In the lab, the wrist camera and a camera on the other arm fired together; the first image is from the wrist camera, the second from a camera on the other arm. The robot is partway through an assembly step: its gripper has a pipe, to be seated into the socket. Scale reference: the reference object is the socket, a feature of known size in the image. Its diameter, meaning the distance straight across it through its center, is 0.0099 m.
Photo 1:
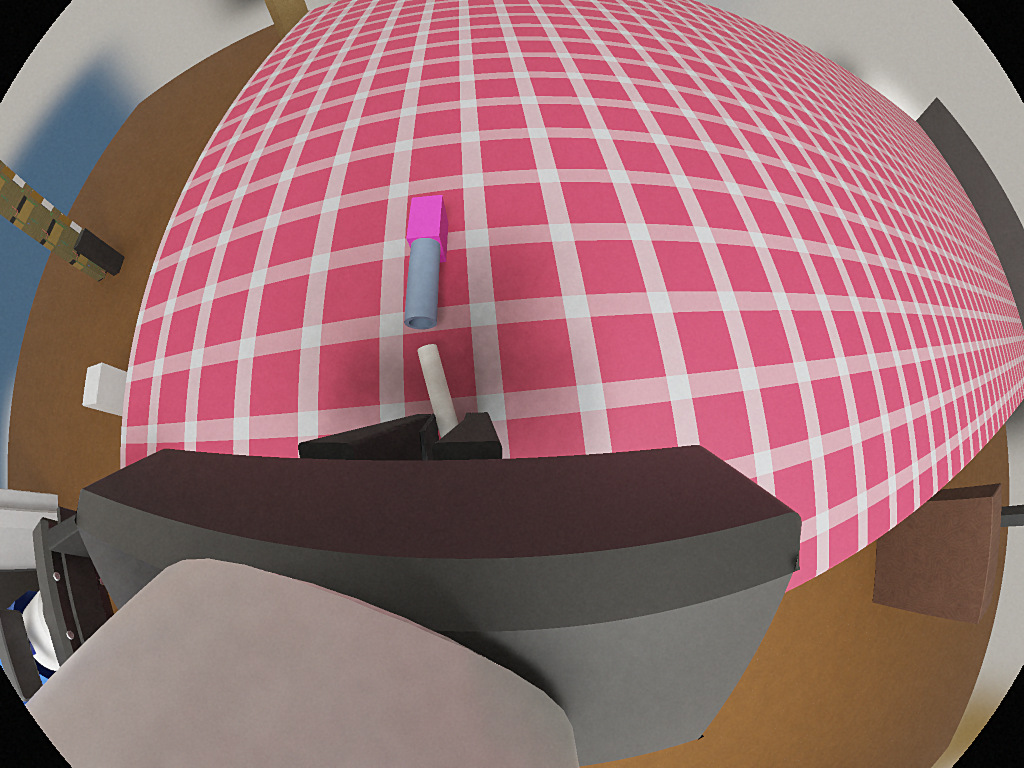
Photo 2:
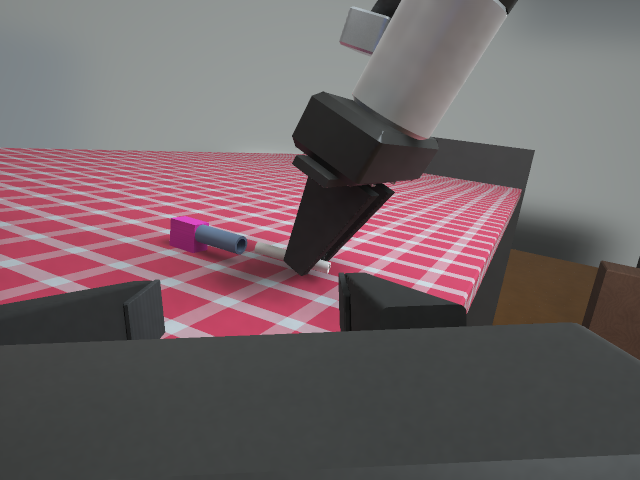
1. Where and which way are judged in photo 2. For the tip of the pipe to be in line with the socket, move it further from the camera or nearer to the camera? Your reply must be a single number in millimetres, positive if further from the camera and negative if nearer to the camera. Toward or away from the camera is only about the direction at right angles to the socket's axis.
-2.9

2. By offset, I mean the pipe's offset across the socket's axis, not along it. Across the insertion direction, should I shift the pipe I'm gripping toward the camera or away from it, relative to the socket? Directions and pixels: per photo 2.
I should shift it toward the camera.

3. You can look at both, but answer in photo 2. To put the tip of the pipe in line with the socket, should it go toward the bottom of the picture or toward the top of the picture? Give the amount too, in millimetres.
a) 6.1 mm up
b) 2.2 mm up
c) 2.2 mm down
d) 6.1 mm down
c

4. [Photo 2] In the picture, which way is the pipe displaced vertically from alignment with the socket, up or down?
Up

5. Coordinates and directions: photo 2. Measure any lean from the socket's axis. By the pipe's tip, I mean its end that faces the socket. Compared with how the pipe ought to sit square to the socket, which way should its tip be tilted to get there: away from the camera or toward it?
Away from the camera

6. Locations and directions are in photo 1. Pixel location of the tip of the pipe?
(427, 348)

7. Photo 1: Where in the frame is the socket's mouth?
(420, 323)

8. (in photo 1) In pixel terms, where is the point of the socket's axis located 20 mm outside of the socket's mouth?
(418, 368)

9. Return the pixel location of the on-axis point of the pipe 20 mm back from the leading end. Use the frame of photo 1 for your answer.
(439, 395)

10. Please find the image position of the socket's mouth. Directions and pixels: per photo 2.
(241, 245)

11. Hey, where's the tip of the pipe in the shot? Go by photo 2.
(256, 247)

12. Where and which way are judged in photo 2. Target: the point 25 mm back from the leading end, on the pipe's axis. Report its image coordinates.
(288, 256)

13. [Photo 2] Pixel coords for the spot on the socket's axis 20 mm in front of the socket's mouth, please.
(263, 251)

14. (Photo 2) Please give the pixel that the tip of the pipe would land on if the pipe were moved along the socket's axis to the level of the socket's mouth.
(244, 243)

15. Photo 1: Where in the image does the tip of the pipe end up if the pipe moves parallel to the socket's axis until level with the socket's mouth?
(428, 321)
